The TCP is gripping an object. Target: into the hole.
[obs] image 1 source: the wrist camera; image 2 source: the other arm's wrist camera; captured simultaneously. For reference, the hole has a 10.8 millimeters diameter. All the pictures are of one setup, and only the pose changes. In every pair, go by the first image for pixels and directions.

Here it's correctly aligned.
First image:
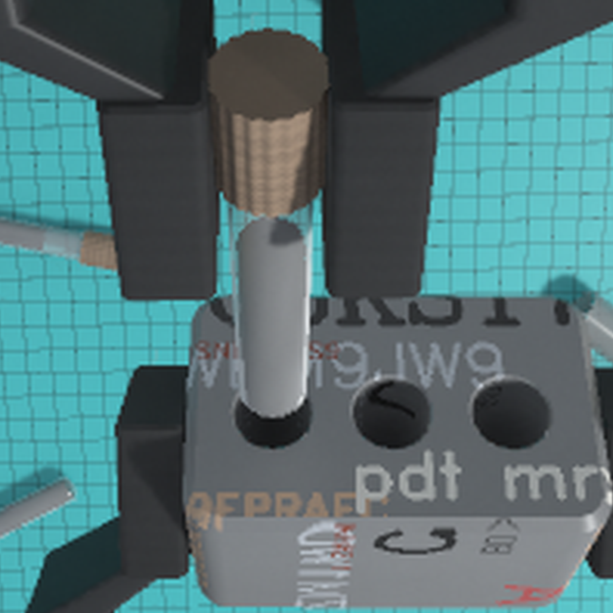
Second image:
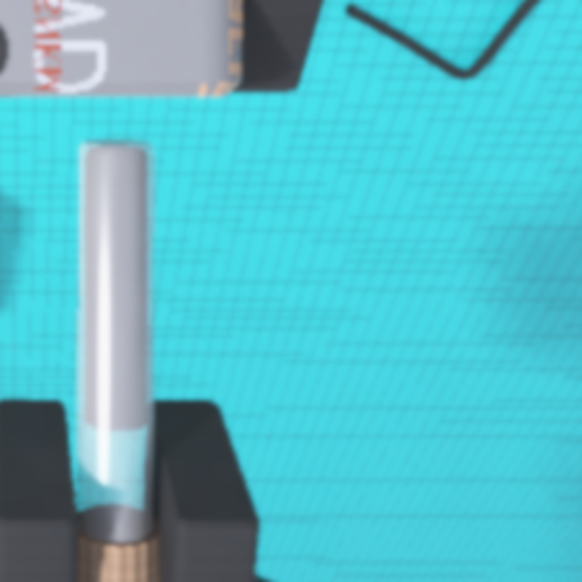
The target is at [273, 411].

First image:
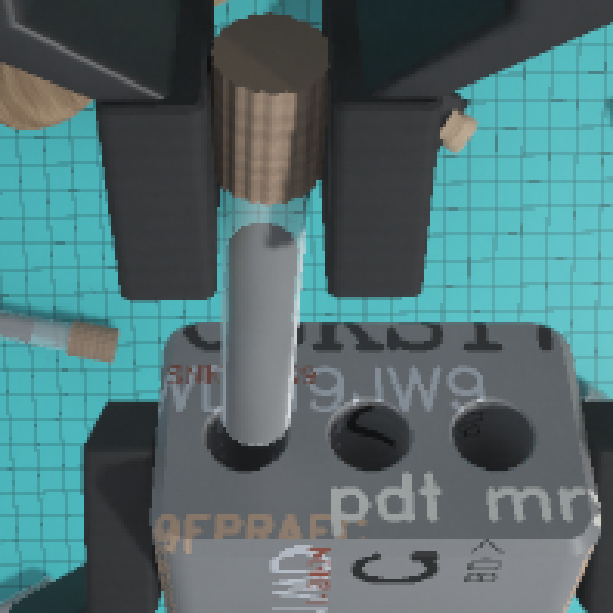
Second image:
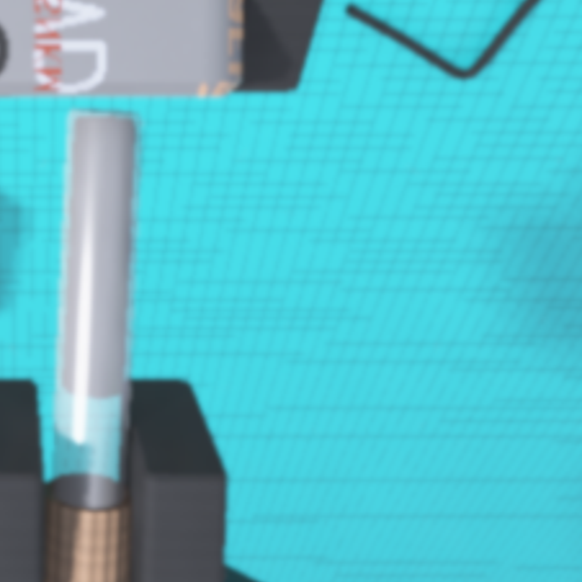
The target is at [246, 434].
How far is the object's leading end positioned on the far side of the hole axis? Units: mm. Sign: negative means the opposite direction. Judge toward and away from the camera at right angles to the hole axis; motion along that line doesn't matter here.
0.5
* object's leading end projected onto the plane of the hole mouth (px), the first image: [255, 430]

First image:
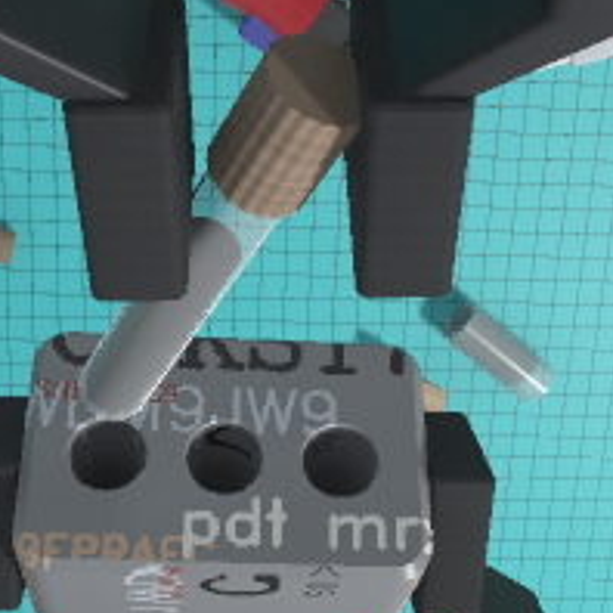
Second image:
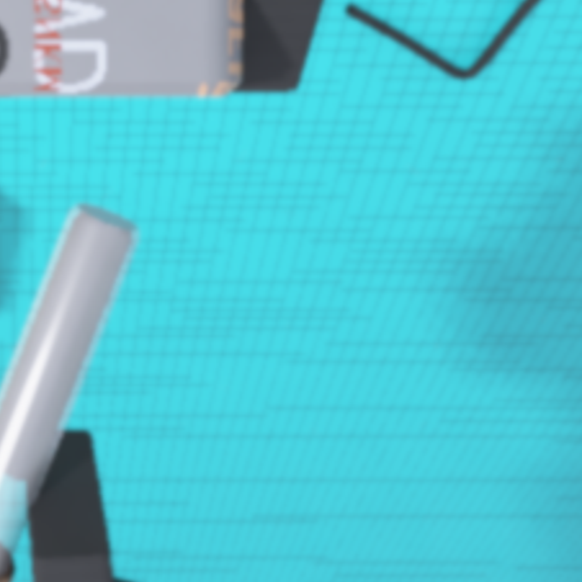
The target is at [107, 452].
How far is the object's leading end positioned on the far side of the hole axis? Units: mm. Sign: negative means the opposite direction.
1.6
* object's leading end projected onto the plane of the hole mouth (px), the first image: [114, 441]

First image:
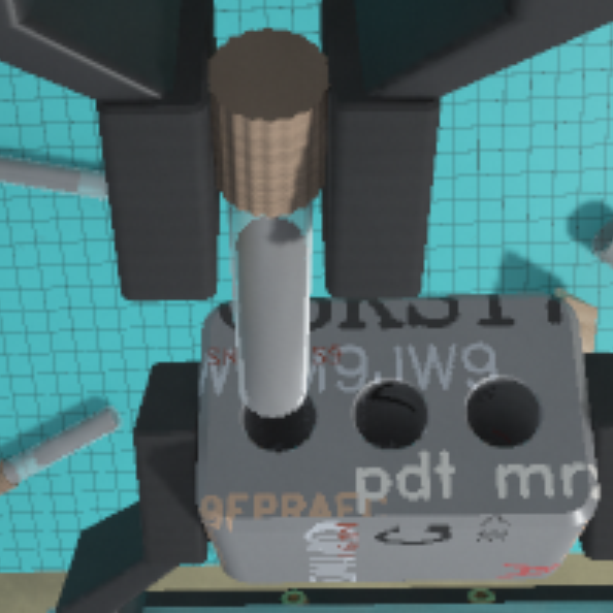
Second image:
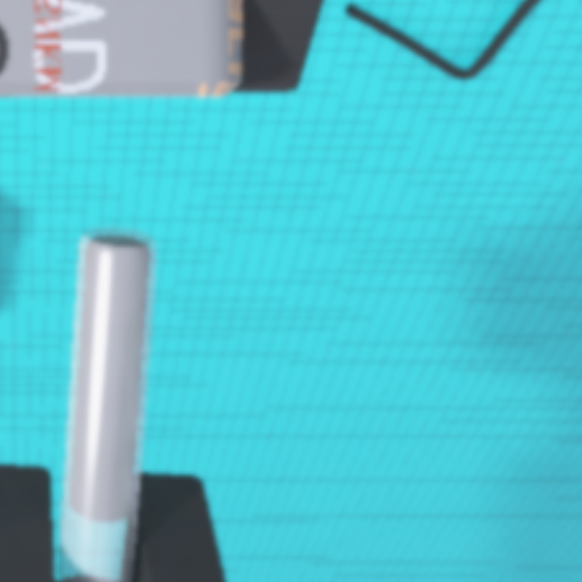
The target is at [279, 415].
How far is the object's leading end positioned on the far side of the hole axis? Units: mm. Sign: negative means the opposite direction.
-2.9
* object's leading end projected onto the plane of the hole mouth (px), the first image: [279, 434]

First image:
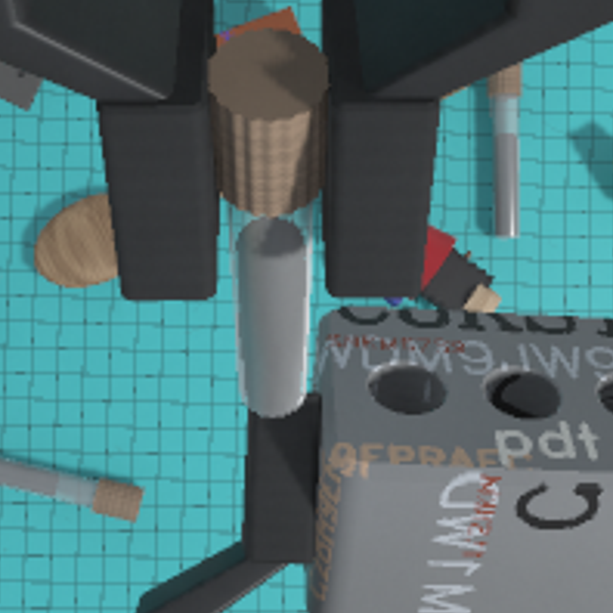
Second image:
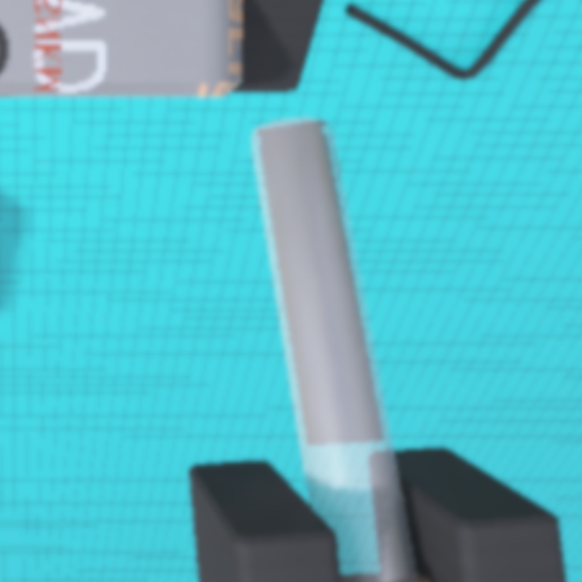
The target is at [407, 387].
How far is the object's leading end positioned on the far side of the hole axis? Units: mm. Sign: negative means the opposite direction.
-9.0
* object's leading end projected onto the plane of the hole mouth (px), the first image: [270, 412]
